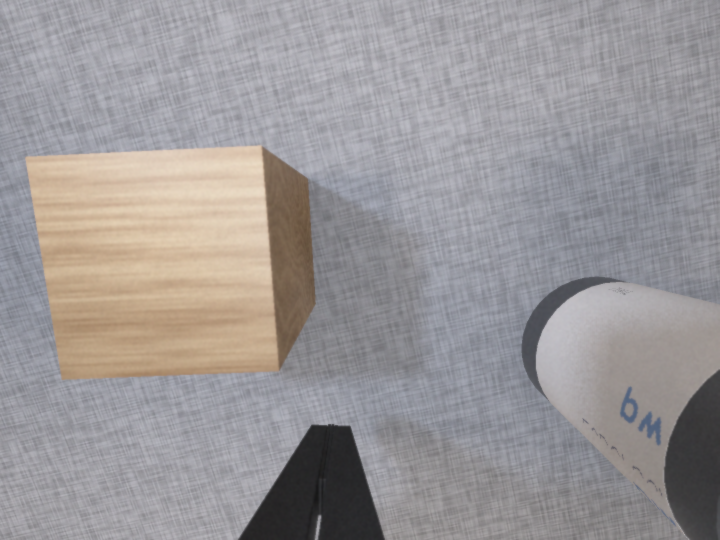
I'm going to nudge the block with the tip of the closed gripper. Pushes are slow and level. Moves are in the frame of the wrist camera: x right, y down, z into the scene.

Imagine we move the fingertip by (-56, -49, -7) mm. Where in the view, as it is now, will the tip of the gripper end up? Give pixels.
(173, 309)

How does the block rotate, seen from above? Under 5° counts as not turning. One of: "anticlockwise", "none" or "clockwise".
clockwise
